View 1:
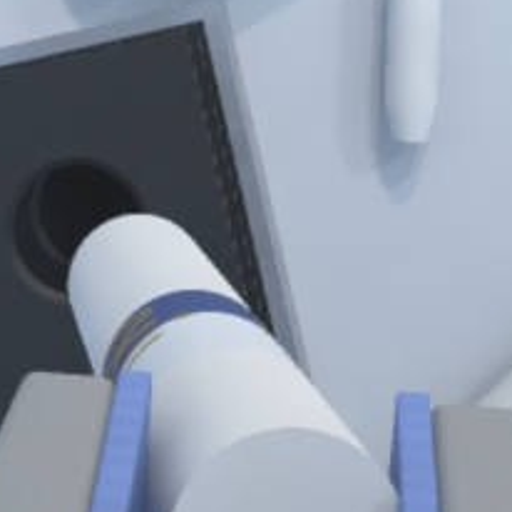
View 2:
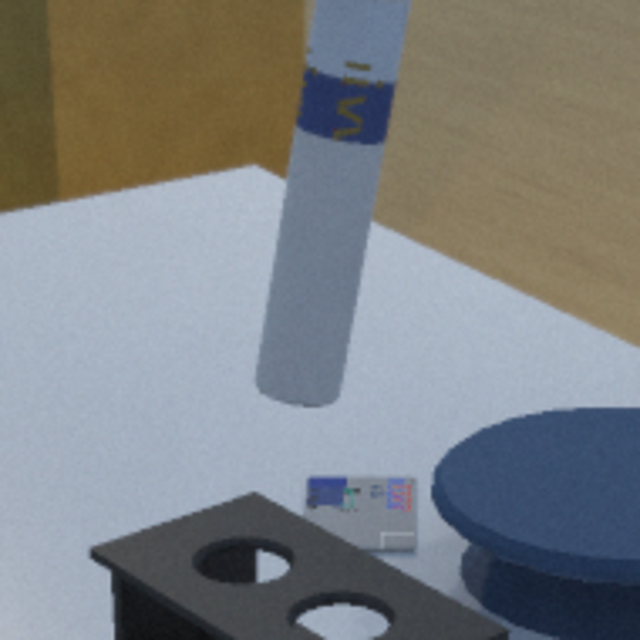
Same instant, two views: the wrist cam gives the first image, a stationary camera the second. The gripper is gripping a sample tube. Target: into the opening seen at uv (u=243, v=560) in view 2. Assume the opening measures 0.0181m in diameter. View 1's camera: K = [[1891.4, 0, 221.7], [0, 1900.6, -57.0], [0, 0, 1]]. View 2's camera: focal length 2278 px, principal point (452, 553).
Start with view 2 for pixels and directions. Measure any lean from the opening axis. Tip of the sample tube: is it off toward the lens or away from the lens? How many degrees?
Toward the lens, 3.8°
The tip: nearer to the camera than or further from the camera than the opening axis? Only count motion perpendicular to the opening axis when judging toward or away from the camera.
Further
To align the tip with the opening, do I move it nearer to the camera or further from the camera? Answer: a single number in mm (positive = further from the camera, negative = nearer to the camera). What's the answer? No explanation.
-3.3
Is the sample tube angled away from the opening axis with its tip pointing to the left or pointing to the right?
Left
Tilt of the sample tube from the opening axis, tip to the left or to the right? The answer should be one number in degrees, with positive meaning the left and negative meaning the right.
10.0
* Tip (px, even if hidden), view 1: (137, 282)
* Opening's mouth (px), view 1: (76, 230)
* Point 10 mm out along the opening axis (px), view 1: (67, 241)
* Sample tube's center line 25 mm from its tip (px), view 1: (160, 323)
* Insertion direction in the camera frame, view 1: [0.04, 0.01, 1.00]
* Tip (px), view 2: (296, 392)
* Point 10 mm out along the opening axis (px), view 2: (242, 514)
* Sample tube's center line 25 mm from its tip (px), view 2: (317, 267)
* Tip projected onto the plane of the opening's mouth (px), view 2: (298, 551)
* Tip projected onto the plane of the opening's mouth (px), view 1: (158, 241)
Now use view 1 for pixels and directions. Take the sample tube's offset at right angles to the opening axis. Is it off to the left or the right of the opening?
right
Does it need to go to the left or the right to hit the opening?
left
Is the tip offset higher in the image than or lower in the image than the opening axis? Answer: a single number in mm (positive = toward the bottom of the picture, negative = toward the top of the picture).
1.4
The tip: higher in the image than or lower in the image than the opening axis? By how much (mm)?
1.4 mm lower
